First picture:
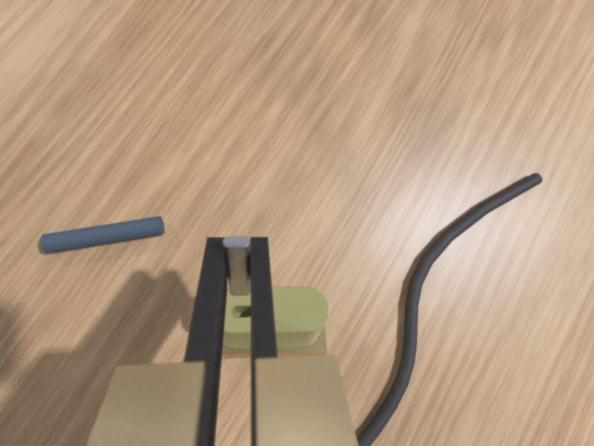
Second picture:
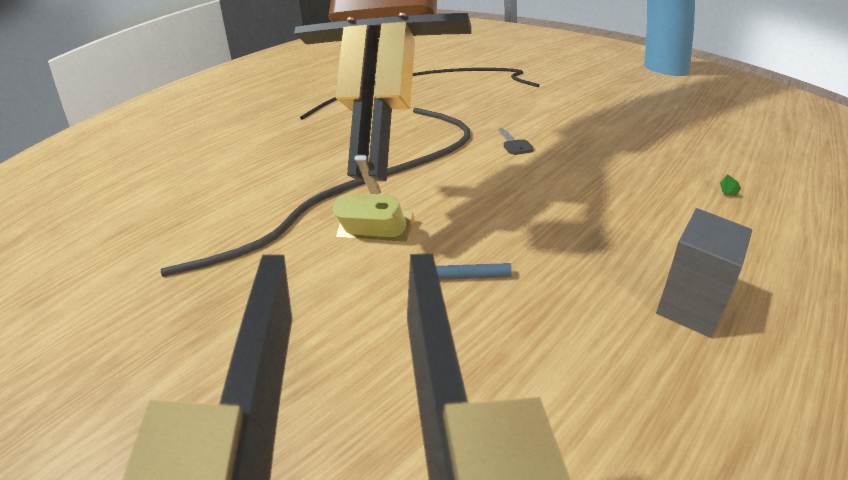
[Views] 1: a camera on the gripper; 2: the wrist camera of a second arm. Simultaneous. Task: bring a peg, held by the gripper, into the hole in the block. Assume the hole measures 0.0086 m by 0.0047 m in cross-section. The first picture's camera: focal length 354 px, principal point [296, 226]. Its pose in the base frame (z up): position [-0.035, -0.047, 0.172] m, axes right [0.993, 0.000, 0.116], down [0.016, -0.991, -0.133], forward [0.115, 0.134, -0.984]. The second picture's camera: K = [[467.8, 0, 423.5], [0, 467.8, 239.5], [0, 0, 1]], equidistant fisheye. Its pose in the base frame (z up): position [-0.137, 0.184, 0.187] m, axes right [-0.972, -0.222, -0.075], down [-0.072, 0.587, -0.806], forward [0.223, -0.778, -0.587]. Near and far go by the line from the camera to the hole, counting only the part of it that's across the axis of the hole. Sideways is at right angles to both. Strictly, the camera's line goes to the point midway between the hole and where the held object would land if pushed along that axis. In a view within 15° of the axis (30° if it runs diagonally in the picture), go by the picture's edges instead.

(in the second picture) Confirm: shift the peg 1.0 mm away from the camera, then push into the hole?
Yes. It's already straight, so go ahead.
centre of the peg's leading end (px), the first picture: [240, 291]
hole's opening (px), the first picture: [242, 311]
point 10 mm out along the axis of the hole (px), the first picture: [241, 301]
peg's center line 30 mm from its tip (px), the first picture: [237, 250]
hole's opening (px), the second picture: [381, 205]
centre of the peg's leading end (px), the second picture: [375, 192]
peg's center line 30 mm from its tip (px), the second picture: [362, 163]
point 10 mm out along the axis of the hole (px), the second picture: [378, 197]
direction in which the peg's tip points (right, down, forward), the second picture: [0.16, 0.47, 0.86]
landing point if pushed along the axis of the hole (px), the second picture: [382, 206]
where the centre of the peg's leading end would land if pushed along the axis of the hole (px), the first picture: [241, 308]
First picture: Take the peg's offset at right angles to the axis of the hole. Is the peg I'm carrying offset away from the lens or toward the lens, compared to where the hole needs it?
It's offset away from the lens.
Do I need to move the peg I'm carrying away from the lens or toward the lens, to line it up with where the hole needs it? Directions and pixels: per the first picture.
I need to move it toward the lens.
